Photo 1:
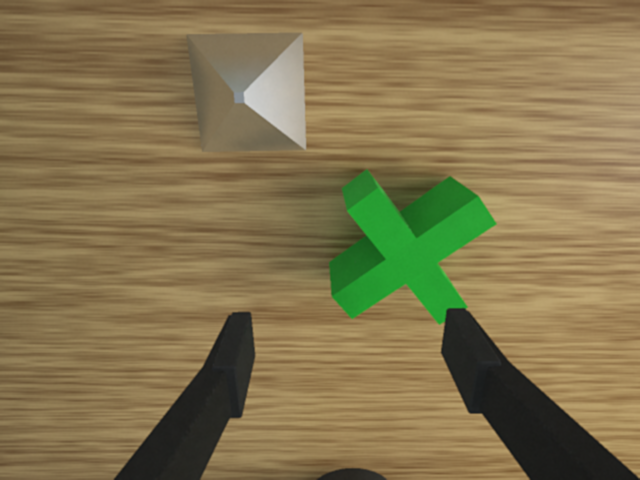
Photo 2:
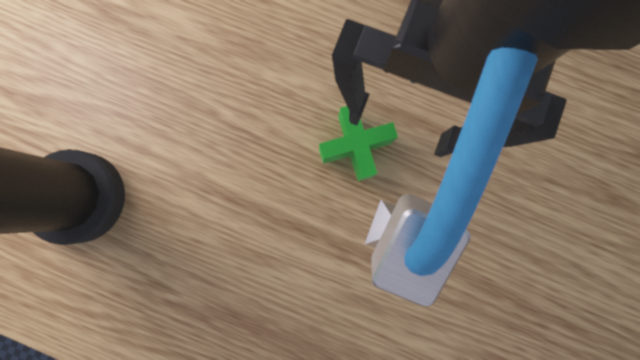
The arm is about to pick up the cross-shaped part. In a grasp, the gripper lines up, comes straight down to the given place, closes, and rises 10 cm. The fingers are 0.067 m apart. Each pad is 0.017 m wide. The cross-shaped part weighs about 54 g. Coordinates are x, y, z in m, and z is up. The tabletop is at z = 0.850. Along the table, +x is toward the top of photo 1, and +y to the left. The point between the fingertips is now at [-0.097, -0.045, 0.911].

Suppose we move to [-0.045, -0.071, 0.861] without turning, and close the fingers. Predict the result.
A finger catches its edge, and pushes it aside.
